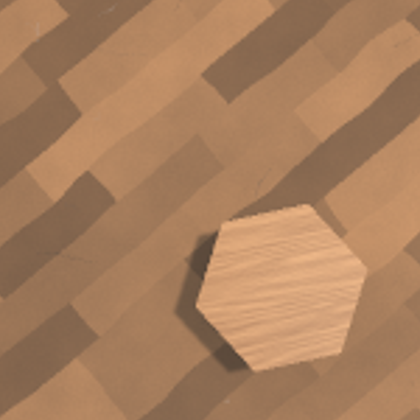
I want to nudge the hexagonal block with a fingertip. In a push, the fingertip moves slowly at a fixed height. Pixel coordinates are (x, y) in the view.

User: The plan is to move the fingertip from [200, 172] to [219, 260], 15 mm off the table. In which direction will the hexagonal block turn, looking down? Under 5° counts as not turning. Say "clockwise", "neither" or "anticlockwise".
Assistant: anticlockwise
